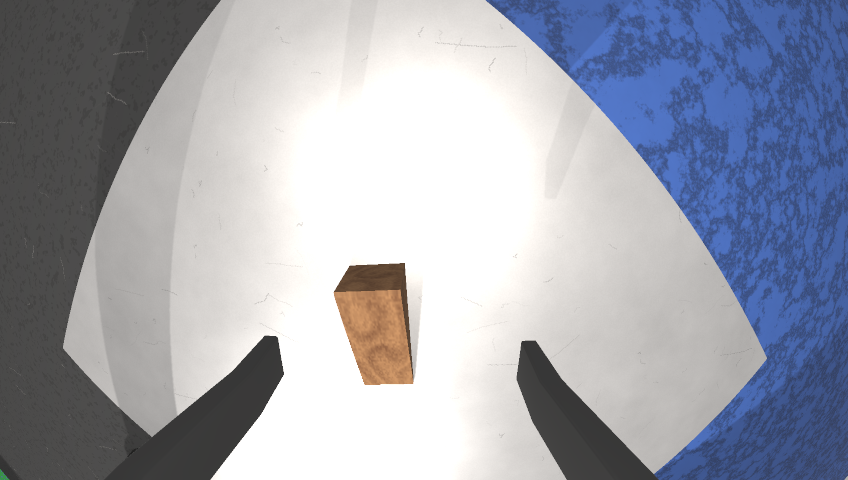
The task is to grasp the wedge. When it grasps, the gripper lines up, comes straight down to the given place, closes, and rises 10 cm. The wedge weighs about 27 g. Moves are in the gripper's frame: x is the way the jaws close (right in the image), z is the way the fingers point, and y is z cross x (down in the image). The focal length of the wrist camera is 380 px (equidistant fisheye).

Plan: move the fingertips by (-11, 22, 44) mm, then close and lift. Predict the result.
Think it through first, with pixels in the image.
Open fingertips: (294, 348) and (476, 353)
Their height above the table: 12 mm
Way in: clear.
The fingers overlap it by 10 mm from their tips.
Width at the pads: 29 mm
Once gripped, the pads press on it about 5° from head-on.
Weight: about 27 g
Center of mass: (378, 320), 18 mm horizontally from the middle of where it's gripped
The pads can hold that.
Answer: It's held firmly, and lifts cleanly.

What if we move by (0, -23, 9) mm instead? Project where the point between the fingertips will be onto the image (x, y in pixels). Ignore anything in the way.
(397, 302)

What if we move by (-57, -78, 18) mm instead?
(262, 166)
